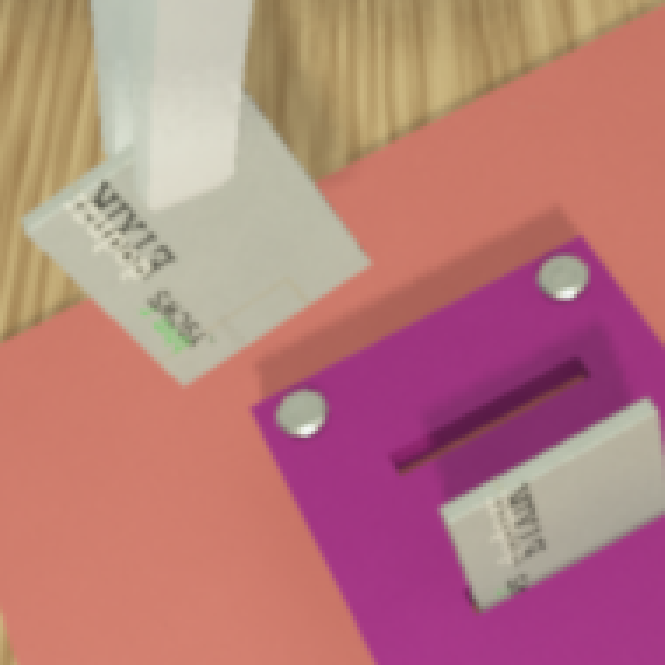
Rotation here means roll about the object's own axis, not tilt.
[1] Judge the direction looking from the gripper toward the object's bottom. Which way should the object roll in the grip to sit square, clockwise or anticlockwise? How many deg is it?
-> anticlockwise, 9 deg

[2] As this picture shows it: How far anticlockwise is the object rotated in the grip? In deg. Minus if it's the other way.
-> -9

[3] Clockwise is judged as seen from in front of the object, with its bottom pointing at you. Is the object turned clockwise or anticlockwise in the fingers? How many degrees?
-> anticlockwise, 9 deg

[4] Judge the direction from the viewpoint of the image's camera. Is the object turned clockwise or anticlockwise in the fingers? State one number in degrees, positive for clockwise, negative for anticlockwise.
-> 9
